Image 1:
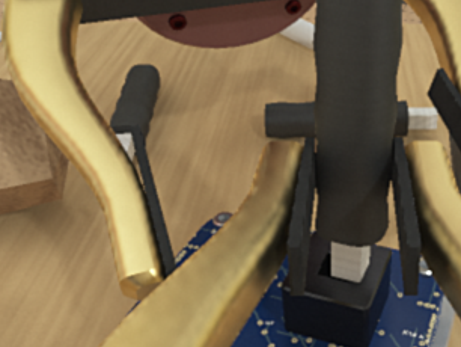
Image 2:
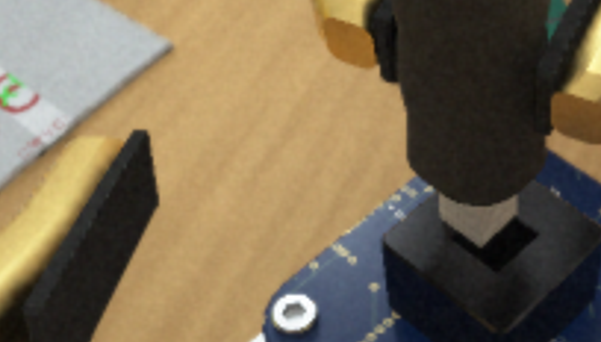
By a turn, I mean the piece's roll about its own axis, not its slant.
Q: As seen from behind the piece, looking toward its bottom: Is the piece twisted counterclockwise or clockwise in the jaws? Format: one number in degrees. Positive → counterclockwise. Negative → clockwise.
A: -18
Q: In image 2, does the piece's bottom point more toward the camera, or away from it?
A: away
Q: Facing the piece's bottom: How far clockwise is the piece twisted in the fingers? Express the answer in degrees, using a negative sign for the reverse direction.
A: -18
